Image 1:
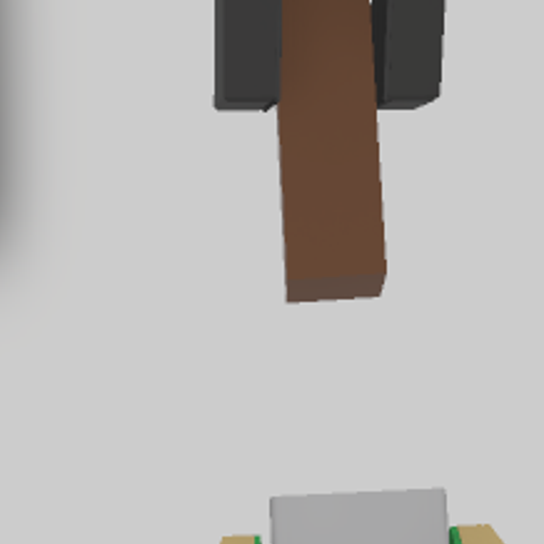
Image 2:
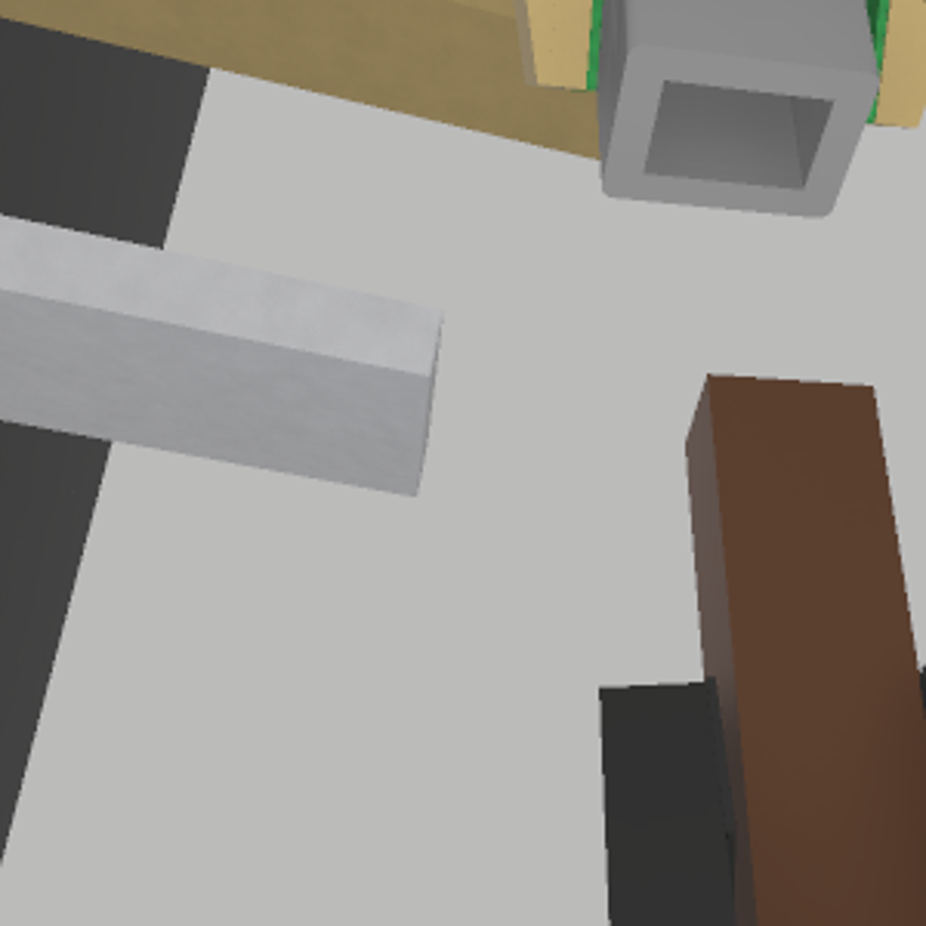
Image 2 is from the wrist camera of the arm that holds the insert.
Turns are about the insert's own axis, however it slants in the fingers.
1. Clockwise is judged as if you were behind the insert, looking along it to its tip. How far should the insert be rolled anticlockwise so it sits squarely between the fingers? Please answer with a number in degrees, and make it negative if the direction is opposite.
9

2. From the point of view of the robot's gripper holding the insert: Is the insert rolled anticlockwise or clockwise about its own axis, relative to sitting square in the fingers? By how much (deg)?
9 deg clockwise

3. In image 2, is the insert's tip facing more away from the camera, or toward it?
Away
